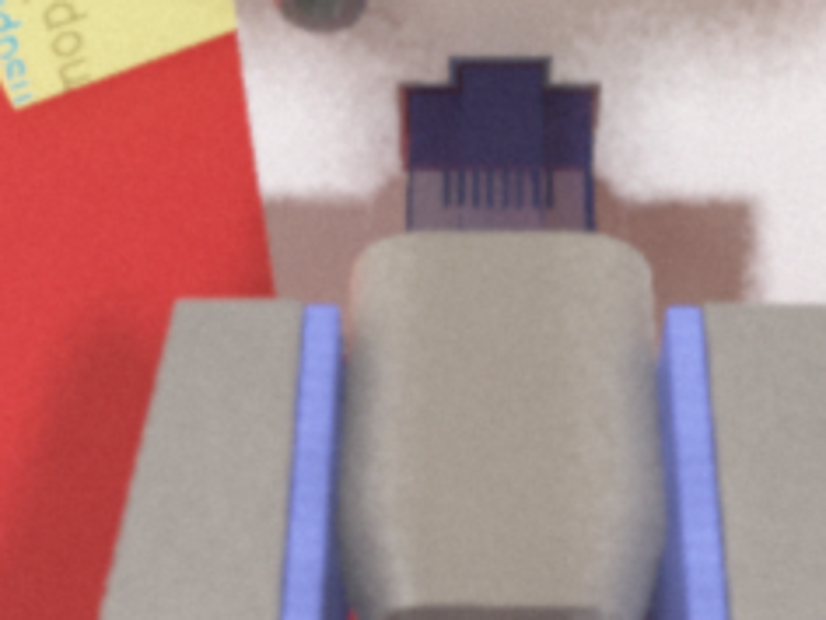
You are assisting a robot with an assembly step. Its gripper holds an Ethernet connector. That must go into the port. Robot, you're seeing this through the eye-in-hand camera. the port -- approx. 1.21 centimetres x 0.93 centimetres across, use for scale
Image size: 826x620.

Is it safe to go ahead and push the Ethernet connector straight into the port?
Yes. It's lined up and straight, so slide it straight in.
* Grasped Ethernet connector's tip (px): (499,127)
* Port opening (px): (497,128)
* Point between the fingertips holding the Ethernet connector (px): (498,399)
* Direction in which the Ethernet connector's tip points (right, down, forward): [0.03, -0.86, 0.52]
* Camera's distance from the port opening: 11.1 cm
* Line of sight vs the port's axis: 45 degrees
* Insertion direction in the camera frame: [0.03, -0.86, 0.51]
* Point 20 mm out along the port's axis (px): (498,370)
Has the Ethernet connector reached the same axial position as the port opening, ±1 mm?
Yes
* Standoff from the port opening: 0.2 mm
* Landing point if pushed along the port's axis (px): (499,125)
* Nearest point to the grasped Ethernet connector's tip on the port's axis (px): (497,129)
